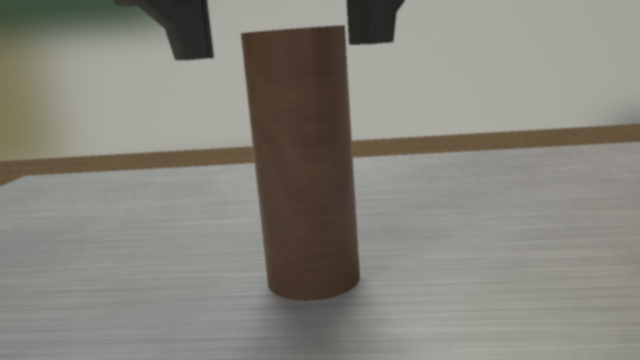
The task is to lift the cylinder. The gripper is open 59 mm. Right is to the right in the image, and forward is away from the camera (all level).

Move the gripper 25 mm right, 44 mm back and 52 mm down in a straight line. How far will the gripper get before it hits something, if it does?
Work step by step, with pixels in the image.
Path of the gripper's tip: (288, 50) to (376, 220)
Height above the table: 83 mm to 31 mm
After 54 mm, the body of the gripper hits the cylinder at (279, 30).
Answer: About 54 mm
